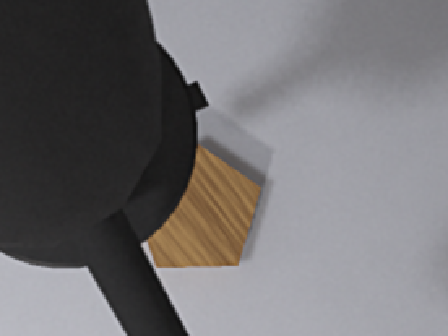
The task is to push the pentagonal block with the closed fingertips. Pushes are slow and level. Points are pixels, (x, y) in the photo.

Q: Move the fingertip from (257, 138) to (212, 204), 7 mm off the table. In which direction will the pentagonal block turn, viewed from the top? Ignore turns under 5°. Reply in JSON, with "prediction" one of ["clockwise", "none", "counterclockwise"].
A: {"prediction": "clockwise"}
